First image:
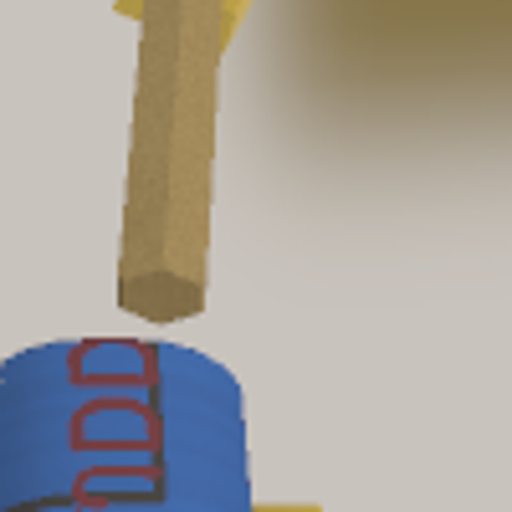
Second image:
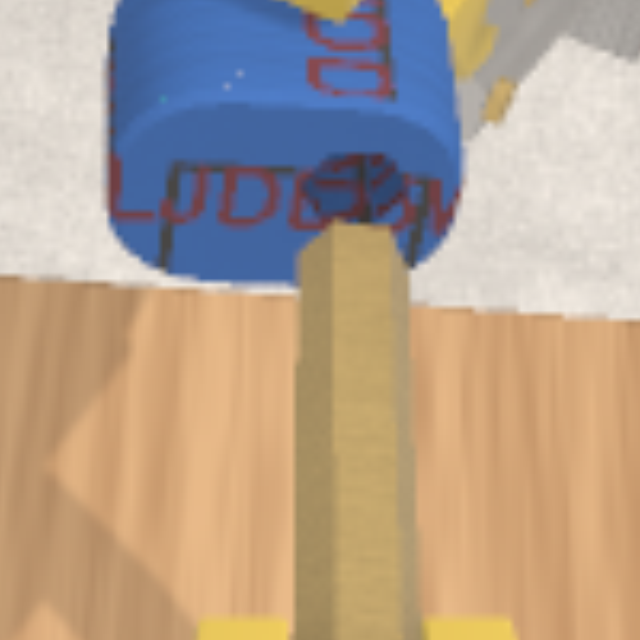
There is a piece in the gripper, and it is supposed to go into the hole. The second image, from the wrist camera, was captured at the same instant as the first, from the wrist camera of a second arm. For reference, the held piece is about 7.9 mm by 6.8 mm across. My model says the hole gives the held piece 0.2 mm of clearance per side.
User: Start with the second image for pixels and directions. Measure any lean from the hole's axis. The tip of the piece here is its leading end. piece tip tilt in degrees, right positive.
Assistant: 3
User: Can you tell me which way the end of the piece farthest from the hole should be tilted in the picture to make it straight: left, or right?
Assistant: Right
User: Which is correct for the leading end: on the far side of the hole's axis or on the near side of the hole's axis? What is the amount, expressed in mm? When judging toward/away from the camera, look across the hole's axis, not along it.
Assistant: near side, 3 mm
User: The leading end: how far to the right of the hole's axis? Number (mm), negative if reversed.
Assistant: -1
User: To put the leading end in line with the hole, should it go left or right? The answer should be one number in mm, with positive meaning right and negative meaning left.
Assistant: +1
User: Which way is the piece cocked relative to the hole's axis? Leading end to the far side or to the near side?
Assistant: far side
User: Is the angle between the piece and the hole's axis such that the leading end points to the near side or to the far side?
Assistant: far side
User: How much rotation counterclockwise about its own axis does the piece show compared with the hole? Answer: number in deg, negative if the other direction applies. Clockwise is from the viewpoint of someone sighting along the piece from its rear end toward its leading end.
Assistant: -2
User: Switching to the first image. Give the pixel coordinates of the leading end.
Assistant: (161, 297)
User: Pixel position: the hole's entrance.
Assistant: (126, 397)
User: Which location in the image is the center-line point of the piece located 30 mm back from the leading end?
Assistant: (180, 35)
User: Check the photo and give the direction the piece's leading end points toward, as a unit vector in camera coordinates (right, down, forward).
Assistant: [-0.11, 0.78, -0.62]
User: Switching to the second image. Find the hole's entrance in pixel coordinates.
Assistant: (354, 189)
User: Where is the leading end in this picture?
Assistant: (352, 257)
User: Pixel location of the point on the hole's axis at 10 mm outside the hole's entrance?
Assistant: (363, 288)
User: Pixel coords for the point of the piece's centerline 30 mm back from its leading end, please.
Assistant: (356, 571)
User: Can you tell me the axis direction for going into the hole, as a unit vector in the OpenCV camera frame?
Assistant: [-0.02, -0.78, 0.63]
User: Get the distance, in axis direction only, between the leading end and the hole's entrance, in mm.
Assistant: 10 mm
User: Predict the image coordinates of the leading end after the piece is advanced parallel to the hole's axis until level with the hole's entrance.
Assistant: (344, 157)
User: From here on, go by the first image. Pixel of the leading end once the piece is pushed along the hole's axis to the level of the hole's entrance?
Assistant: (167, 406)
